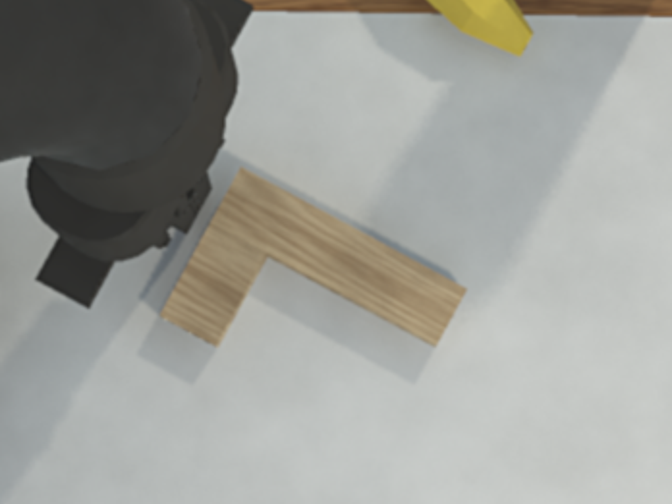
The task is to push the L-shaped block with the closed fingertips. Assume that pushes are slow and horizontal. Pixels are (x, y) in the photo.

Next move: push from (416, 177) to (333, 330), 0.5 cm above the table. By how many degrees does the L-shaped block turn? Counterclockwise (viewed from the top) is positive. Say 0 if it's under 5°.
-40
